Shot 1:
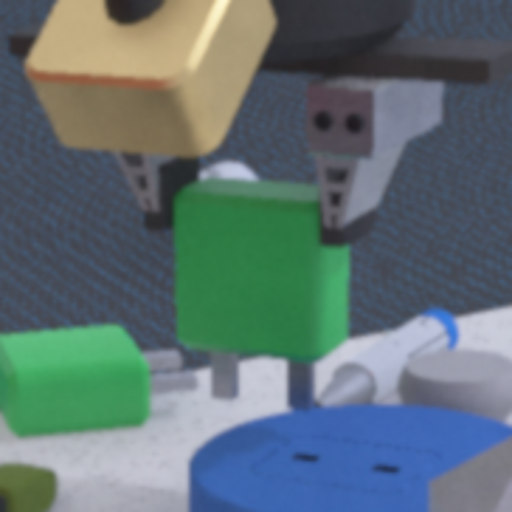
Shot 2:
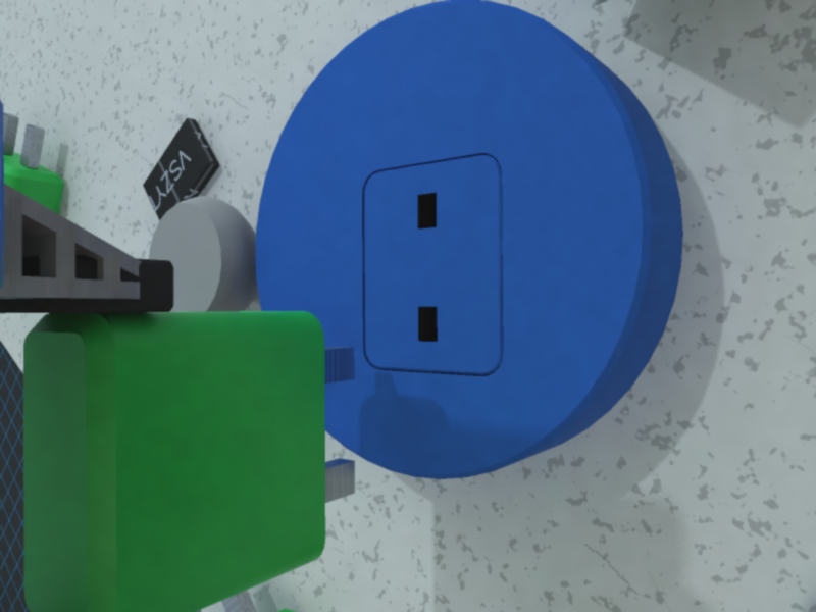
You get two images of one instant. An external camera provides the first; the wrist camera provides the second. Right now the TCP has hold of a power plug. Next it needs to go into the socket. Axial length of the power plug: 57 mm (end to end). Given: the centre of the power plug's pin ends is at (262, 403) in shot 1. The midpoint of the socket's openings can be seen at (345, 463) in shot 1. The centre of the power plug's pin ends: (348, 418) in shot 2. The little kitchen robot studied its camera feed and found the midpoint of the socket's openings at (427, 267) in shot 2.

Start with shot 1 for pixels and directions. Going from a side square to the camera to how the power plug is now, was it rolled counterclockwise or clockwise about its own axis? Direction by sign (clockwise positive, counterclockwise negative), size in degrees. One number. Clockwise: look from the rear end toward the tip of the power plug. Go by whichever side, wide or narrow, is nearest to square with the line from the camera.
26
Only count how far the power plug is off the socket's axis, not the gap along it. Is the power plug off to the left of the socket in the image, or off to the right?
It's off to the left.
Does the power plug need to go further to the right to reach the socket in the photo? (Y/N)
Y
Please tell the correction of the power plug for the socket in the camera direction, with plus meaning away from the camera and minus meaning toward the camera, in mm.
-24.5 mm
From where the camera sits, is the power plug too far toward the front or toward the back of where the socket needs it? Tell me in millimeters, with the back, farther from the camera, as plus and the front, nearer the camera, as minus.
+24.5 mm
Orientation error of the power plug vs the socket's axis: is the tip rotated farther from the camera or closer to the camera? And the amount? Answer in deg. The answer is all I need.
0°
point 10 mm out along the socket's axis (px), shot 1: (345, 425)
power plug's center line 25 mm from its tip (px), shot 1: (261, 311)
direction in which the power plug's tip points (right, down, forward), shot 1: [0.05, 0.92, 0.38]
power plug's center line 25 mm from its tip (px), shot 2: (248, 439)
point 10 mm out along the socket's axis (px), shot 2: (395, 265)
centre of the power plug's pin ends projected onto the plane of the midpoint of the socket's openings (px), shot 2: (374, 413)
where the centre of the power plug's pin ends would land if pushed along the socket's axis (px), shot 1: (263, 432)
